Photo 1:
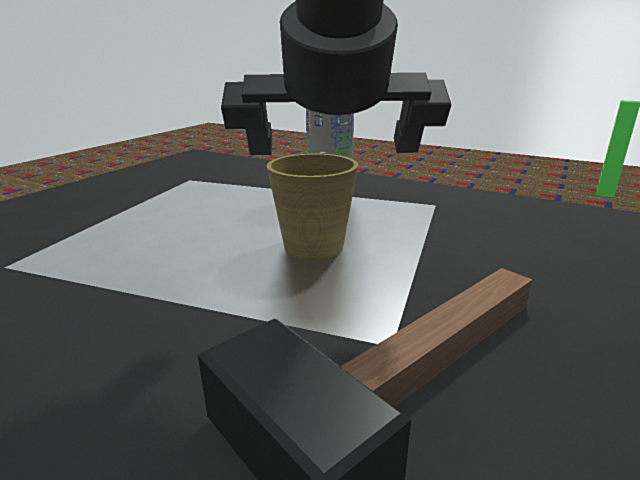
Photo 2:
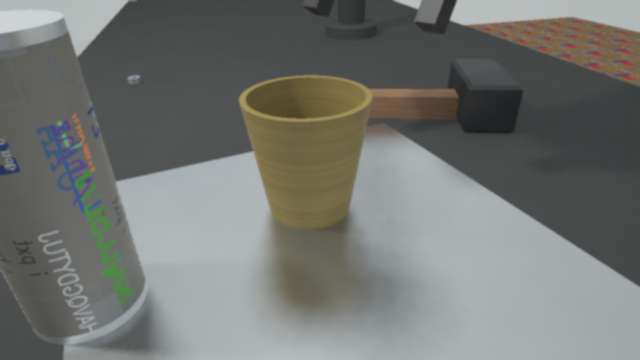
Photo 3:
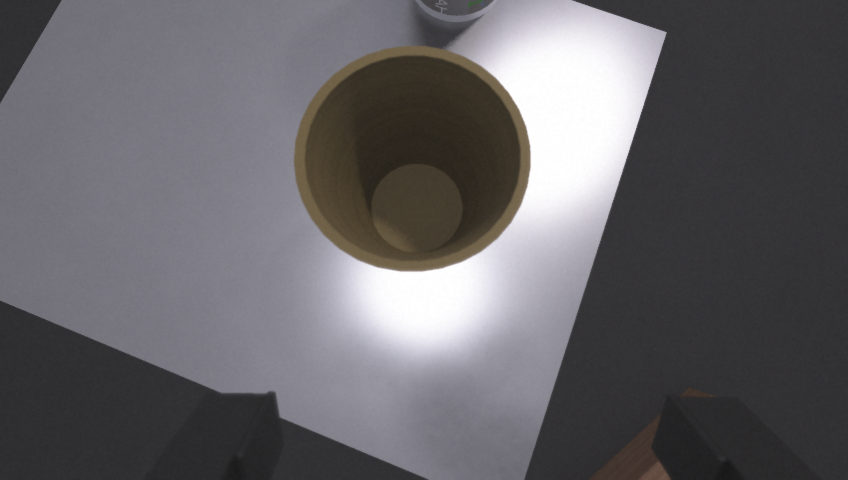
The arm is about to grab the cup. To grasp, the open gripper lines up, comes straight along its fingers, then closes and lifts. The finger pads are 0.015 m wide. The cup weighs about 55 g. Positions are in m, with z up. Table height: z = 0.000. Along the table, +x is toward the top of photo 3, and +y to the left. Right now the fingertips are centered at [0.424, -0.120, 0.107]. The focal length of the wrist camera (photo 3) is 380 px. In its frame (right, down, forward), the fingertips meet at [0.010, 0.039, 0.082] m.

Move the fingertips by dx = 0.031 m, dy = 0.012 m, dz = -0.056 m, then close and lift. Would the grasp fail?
Yes.

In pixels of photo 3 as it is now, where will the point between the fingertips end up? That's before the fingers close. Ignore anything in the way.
[418, 283]

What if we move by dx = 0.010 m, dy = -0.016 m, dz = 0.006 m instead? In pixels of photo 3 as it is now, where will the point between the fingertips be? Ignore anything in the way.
[548, 375]

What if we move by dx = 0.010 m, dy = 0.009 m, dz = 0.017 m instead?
[426, 387]
